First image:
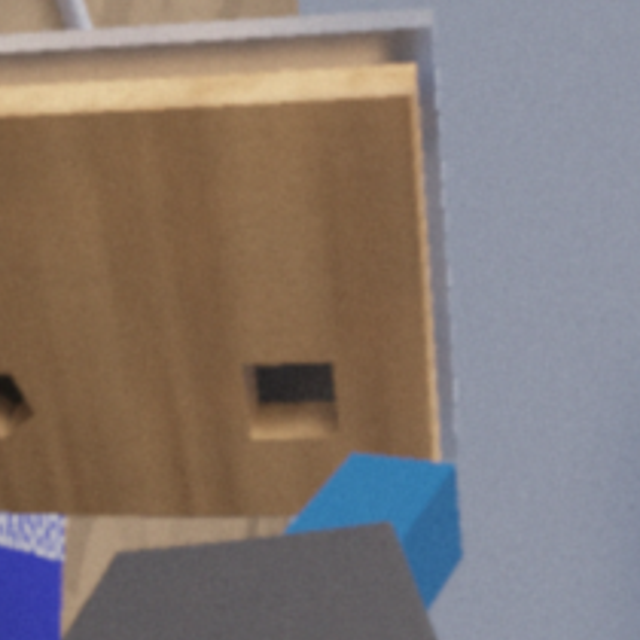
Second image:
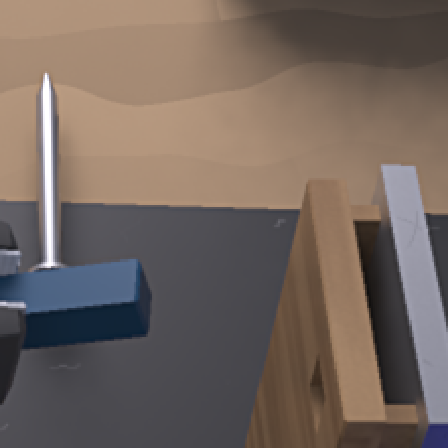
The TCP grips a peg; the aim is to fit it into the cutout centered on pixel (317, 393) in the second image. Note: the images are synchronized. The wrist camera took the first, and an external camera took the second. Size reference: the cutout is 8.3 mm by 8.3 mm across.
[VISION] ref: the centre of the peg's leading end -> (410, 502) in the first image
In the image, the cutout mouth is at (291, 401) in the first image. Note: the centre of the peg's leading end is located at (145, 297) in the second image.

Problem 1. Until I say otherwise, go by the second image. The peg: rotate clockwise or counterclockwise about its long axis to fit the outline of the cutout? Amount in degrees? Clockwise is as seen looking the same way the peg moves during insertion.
clockwise, 3 degrees

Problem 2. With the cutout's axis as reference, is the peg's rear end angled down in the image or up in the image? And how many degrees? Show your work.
Tip at (145, 297)
10 mm back along its center line: (77, 304)
If it were straight, that would be at (75, 296)
The difference has a component of 7.7 px down in the image
At about 7.02 px/mm, that's 7.7 / 7.02 = 1.1 mm
Its rear end leans asin(1.1 / 10) = 6° that way, so its tip points up in the image
So: down, 6 degrees

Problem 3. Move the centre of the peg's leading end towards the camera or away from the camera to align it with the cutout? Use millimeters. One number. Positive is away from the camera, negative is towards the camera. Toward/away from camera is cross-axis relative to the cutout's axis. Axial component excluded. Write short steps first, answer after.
The second image: tip at (145, 297), cutout at (317, 393)
The first image: tip at (410, 502), cutout at (291, 401)
Let g be the gap along the axis, d the offset away from the second image's camera, and s the offset downward in the second image
s ≈ -13.7 mm
In the second image it looks 24.5 mm out along the axis: 0.98 g + 0.2 d = 24.5
In the first image it looks 9.7 mm across the axis (right is positive): -0.92 d - 0.39 s = 9.7
Solving: g = 26.0 mm, d = -4.7 mm
So: 4.7

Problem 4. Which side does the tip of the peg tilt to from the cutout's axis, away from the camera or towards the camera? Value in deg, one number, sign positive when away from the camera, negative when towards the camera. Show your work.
If it were straight, the peg would be seen about 83° from end-on
It's seen about 102° from end-on
Its rear end leans 102 - 83 = 19° away from the camera, so its tip points towards the camera
So: -19
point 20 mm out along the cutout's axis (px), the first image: (266, 538)
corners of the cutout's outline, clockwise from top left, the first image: (241, 364), (332, 361), (339, 436), (251, 438)
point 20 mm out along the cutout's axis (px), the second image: (181, 392)
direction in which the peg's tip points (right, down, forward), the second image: [0.98, -0.13, -0.18]
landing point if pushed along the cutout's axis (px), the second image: (323, 298)
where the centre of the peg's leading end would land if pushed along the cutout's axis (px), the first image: (417, 321)

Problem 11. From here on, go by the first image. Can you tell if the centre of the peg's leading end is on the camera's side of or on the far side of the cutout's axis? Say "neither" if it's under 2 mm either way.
camera's side

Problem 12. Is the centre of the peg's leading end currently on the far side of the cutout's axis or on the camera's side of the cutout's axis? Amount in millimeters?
camera's side, 10.0 mm
